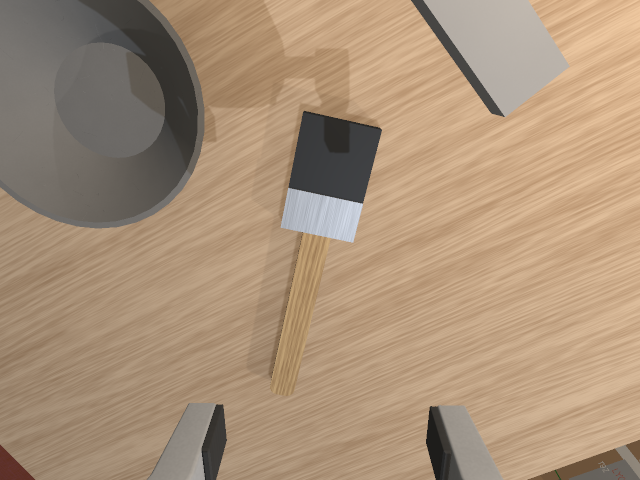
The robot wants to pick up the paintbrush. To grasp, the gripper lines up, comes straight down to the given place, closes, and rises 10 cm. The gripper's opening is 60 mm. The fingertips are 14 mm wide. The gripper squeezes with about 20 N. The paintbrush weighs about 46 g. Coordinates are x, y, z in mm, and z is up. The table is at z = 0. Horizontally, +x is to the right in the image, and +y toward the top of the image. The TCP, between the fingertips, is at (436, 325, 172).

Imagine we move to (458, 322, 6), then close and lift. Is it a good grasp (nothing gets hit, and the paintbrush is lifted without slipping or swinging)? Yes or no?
No

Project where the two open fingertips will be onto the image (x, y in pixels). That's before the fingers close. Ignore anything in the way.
(314, 237) and (408, 237)

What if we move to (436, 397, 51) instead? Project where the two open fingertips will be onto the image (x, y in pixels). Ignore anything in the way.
(266, 127) and (388, 127)

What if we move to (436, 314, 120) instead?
(254, 350) and (398, 351)
